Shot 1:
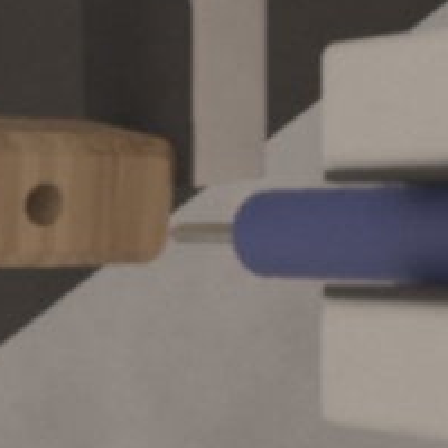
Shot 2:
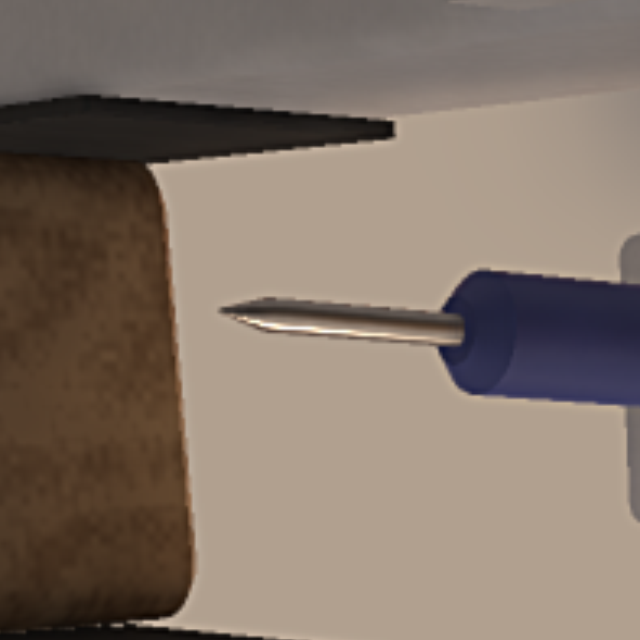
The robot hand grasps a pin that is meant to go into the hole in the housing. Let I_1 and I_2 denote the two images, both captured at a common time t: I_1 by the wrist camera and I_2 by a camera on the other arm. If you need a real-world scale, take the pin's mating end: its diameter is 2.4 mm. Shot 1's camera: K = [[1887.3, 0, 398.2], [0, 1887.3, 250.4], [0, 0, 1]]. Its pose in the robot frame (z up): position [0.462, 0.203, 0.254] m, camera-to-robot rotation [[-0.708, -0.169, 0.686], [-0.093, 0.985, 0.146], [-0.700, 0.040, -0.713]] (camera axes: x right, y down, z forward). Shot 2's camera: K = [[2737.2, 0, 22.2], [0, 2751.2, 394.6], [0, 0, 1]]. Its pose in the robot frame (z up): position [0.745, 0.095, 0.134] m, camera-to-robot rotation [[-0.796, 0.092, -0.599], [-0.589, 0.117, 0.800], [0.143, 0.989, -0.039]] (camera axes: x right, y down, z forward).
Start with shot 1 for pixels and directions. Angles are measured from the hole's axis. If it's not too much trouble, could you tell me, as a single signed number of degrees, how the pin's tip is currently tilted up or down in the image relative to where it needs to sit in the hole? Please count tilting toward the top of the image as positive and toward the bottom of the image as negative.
-8°
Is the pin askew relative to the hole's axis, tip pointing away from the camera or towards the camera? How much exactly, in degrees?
7 degrees away
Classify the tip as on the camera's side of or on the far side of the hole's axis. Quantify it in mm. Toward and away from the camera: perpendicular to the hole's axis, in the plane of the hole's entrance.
9.9 mm to the far side
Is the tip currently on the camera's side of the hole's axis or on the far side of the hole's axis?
far side
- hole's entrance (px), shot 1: [44, 204]
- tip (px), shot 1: [167, 233]
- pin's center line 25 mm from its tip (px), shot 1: [289, 233]
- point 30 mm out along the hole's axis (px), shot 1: [196, 251]
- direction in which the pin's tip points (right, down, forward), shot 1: [-0.59, -0.01, 0.81]
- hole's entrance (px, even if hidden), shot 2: [131, 455]
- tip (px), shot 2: [220, 310]
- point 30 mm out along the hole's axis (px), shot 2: [462, 448]
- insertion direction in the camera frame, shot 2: [-0.81, 0.00, -0.59]
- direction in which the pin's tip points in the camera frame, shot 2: [-0.89, -0.06, -0.44]
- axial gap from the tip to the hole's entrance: 10.0 mm
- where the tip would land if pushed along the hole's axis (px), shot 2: [103, 308]
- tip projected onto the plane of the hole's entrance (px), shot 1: [118, 219]
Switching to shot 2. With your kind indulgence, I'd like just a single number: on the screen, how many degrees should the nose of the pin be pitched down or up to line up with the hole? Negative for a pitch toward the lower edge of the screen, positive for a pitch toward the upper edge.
-3°
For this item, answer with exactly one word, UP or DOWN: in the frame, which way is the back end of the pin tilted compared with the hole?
DOWN
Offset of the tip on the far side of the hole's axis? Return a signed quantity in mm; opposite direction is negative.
2.9
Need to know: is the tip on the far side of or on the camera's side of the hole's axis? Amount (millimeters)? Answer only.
2.9 mm to the far side
